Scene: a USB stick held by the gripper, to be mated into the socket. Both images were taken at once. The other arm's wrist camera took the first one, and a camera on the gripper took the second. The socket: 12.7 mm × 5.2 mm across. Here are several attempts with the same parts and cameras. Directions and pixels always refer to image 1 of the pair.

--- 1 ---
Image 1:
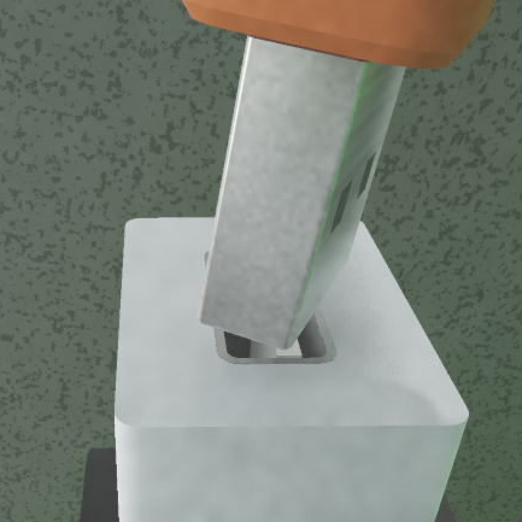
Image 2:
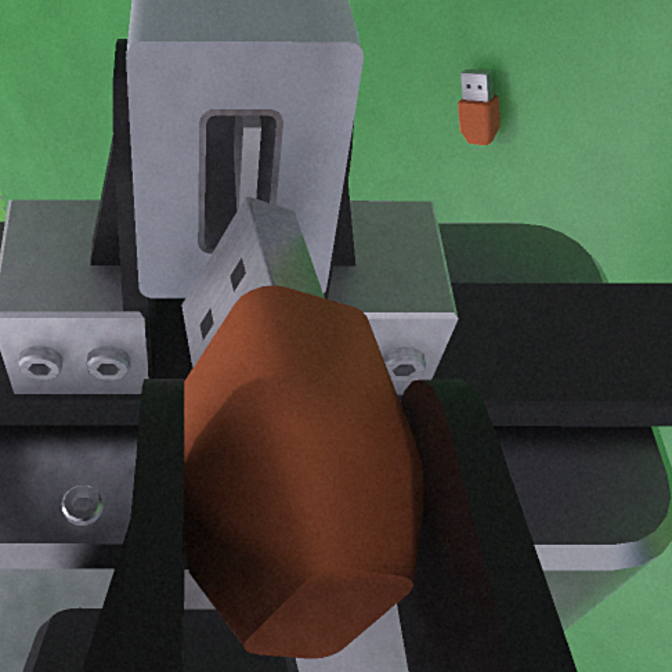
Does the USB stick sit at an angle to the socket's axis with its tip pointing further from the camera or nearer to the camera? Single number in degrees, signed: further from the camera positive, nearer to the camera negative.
-2
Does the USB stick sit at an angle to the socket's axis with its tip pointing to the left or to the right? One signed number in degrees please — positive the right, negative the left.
-7

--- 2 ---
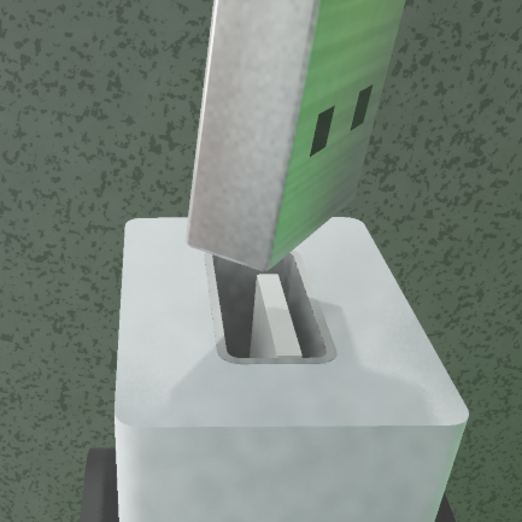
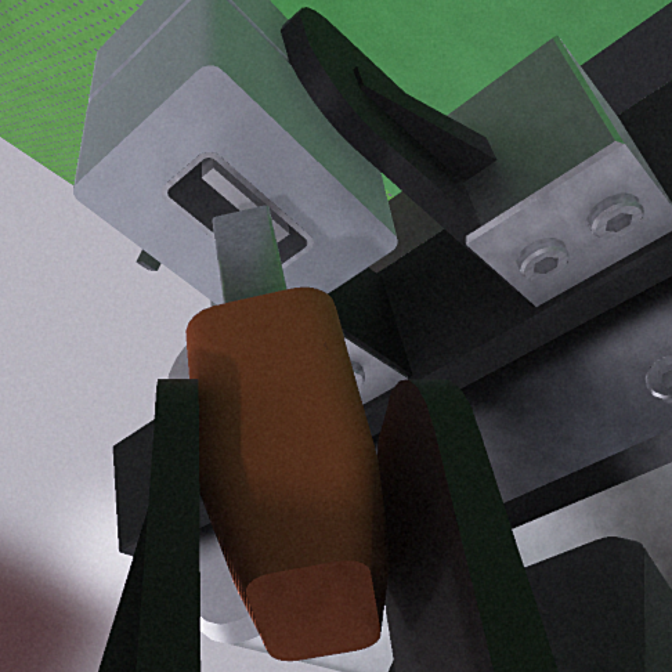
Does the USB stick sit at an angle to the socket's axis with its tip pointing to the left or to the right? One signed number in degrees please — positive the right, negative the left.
-5

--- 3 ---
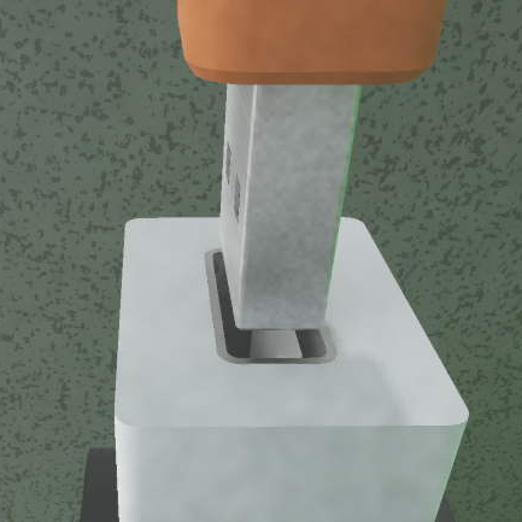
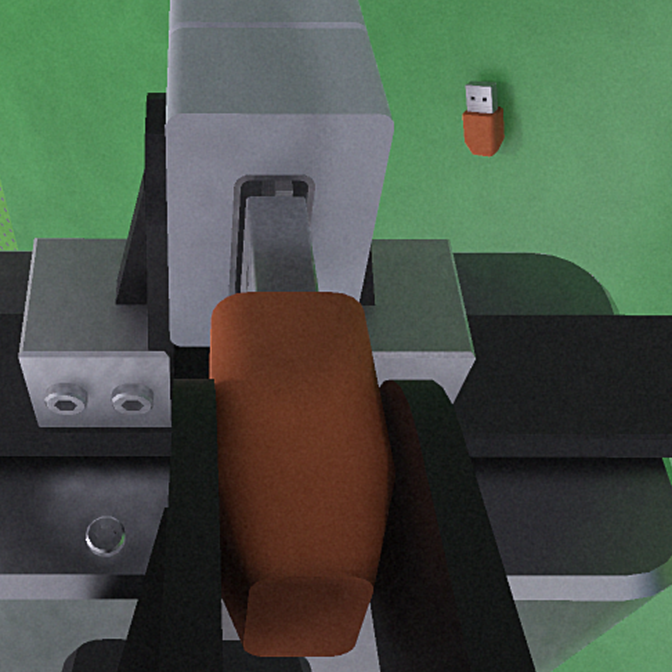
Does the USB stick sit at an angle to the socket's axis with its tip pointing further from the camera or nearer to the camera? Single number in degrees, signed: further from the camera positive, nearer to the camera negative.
0
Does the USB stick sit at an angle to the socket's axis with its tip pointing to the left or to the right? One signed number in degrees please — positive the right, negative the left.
0

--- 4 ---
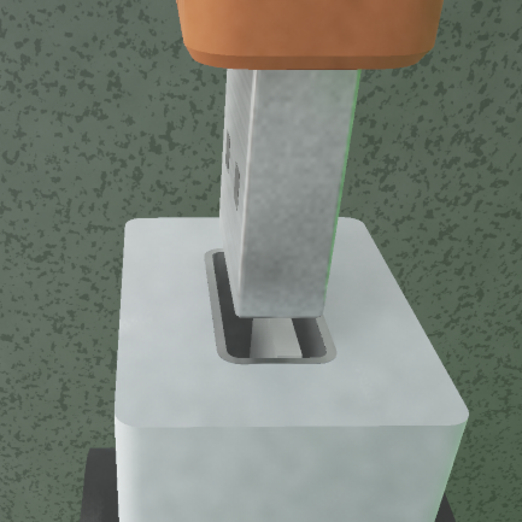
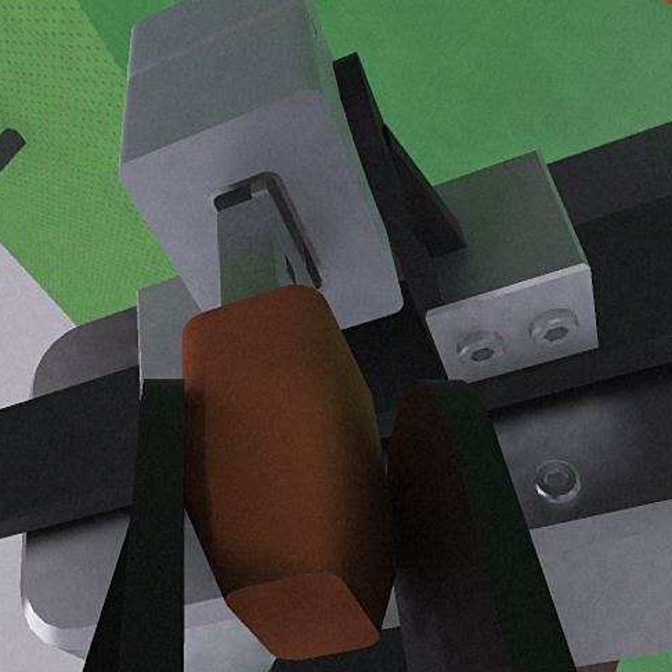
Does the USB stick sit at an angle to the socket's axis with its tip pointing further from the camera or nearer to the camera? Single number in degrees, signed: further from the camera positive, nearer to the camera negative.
0
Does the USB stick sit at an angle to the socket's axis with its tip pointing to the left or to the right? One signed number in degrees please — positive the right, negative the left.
0

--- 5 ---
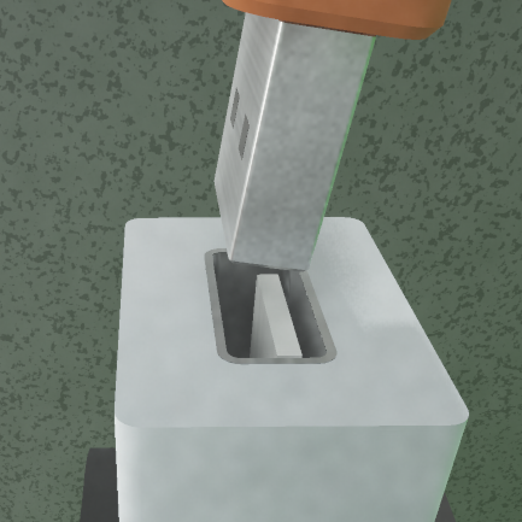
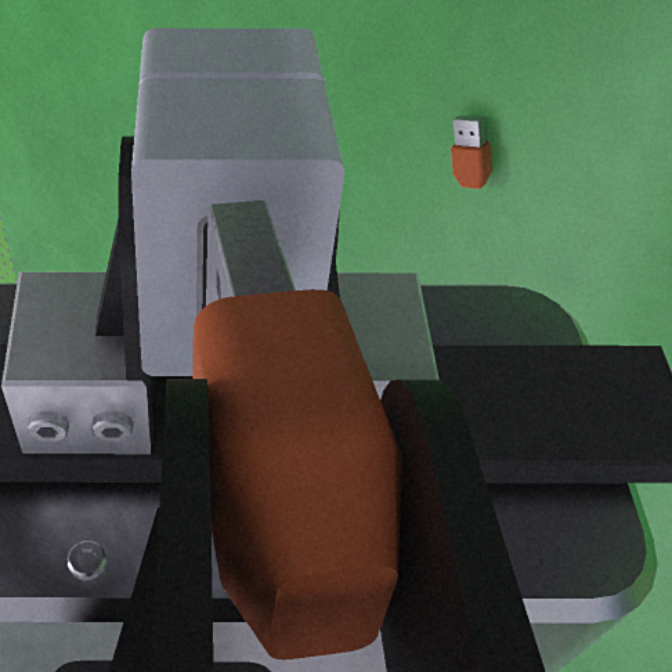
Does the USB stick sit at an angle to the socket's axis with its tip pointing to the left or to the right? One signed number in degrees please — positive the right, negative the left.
-8
